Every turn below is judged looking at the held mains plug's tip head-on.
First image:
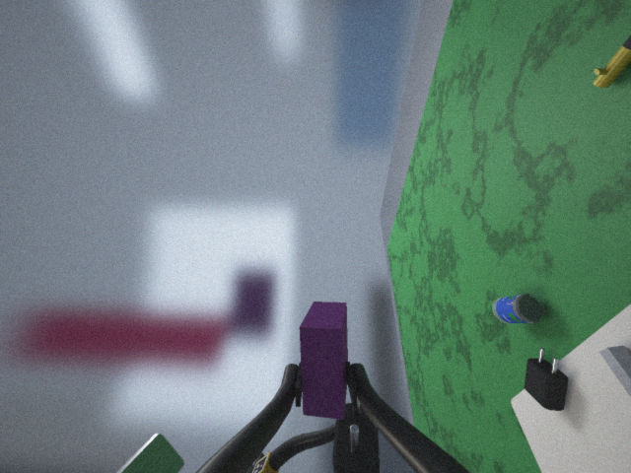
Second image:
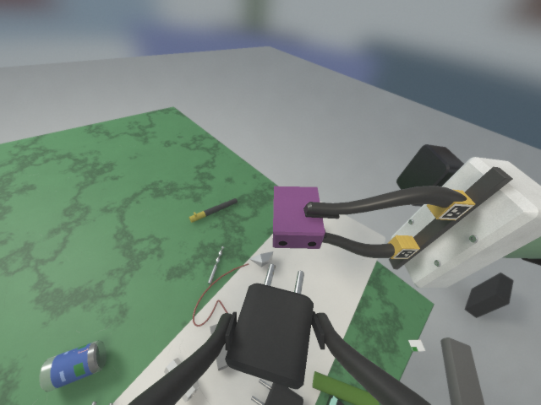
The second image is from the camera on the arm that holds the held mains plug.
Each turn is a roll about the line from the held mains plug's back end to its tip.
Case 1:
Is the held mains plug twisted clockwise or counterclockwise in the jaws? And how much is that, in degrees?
0°
